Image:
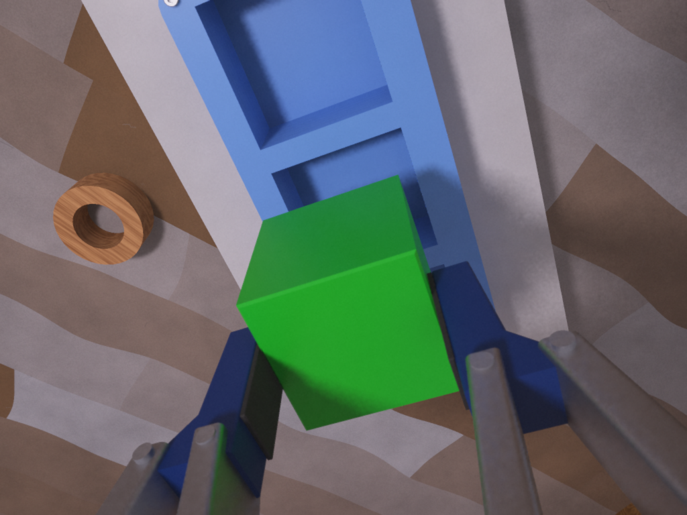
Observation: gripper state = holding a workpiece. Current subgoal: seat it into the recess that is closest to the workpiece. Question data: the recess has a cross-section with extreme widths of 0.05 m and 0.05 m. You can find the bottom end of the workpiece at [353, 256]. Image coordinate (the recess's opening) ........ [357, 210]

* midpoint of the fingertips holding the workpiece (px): [353, 319]
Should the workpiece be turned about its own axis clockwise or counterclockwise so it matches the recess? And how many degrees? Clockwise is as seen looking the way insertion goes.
0°
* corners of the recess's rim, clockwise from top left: [271, 173], [400, 127], [437, 244], [320, 281]
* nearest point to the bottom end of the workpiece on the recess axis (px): [359, 246]
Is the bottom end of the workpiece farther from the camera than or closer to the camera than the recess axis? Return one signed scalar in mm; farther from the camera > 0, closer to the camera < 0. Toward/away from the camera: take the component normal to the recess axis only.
3.6
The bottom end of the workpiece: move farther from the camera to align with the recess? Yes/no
no
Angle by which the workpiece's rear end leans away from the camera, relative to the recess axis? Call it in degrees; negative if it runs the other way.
0
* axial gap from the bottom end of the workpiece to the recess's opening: 29.2 mm
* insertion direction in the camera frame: [0.00, -0.50, 0.87]
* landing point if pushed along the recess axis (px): [352, 219]
